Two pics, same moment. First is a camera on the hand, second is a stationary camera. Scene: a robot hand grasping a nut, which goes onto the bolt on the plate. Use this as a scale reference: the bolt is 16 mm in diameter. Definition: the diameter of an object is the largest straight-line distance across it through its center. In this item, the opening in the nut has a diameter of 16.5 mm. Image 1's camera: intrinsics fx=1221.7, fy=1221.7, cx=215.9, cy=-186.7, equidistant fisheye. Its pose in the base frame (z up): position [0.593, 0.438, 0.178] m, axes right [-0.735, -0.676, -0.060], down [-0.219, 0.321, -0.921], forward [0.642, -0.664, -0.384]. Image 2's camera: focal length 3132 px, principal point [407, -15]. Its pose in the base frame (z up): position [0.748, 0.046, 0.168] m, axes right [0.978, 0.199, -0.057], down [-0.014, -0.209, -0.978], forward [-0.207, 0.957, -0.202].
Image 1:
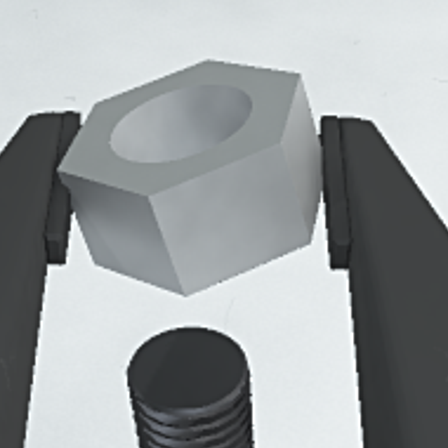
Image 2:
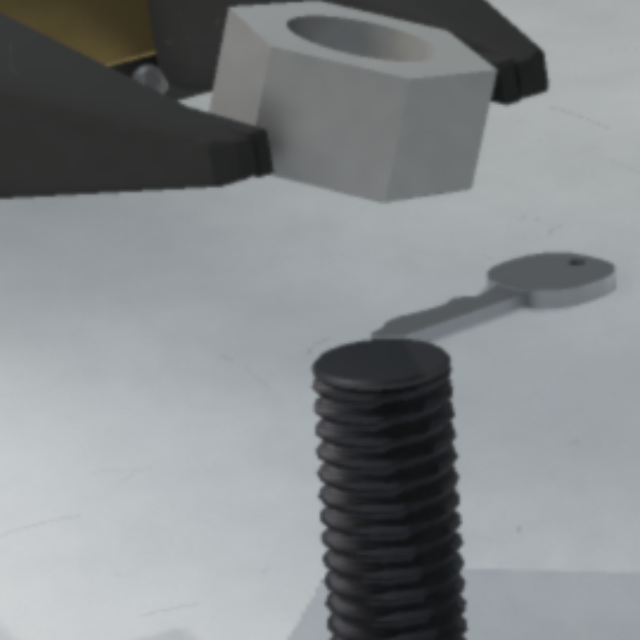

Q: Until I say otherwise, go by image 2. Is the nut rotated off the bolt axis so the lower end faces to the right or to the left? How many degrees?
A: Left, 14.5°
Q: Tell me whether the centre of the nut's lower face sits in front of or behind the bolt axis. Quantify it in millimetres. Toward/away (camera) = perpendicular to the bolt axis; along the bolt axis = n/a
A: In front, 4 mm
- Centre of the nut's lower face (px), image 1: [213, 219]
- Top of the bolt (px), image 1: [187, 366]
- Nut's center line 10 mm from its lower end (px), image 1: [189, 148]
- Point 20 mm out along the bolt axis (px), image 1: [174, 256]
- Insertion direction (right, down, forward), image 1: [0.06, 0.92, 0.38]
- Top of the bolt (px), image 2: [381, 359]
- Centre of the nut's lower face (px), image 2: [337, 159]
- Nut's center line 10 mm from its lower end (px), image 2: [355, 70]
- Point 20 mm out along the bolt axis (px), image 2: [370, 184]
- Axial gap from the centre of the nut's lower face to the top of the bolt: 24 mm
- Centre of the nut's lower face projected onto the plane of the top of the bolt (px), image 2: [351, 372]
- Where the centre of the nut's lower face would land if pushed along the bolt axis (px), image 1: [225, 355]
